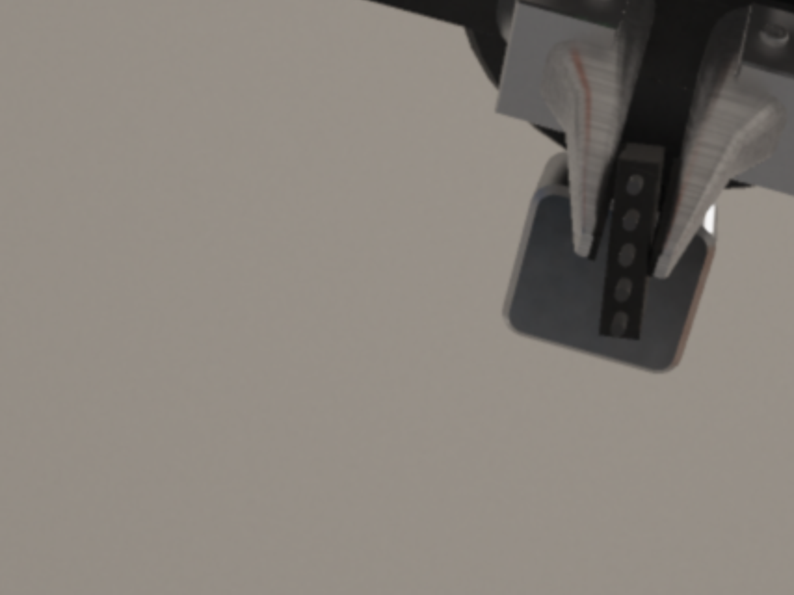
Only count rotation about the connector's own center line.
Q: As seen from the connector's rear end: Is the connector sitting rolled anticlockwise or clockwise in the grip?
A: Clockwise
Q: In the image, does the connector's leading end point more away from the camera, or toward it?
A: Toward
